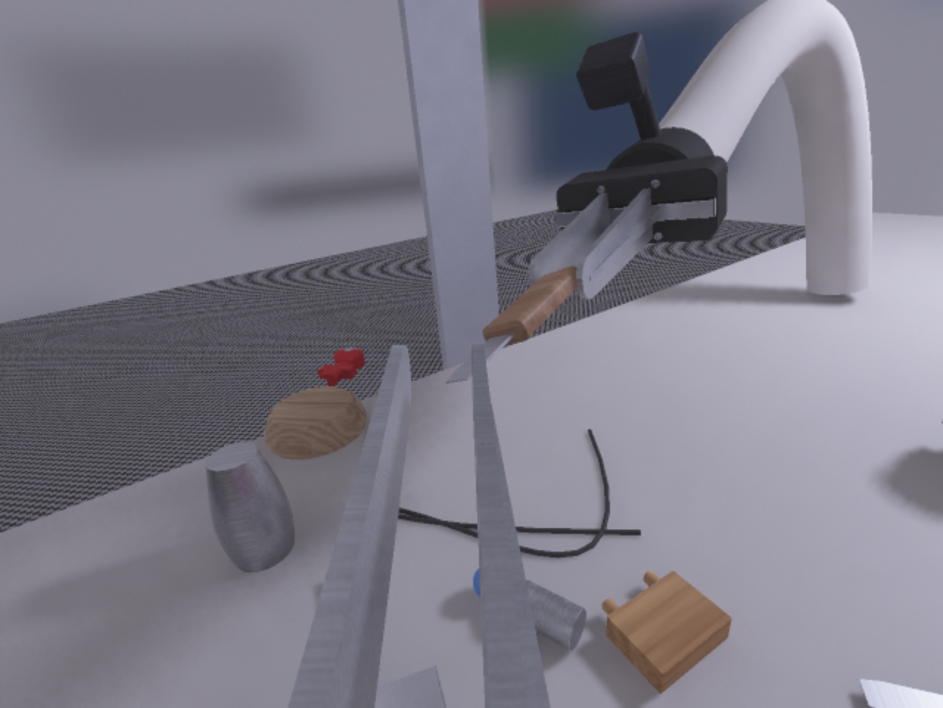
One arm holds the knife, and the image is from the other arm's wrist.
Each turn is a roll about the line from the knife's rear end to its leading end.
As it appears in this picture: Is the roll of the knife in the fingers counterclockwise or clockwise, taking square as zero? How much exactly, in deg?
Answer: Counterclockwise, 16 degrees
